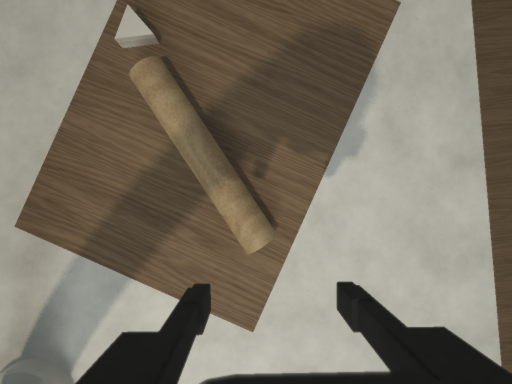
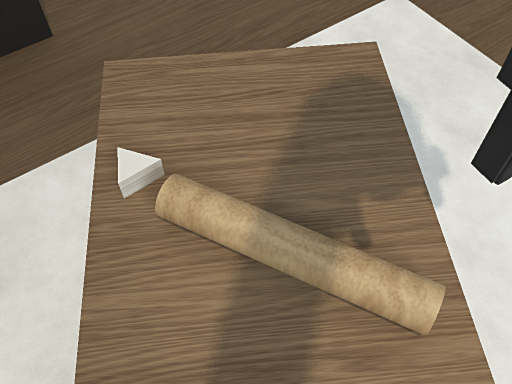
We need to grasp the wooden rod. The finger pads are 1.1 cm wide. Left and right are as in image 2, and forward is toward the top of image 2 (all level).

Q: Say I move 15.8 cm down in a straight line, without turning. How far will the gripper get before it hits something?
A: All the way
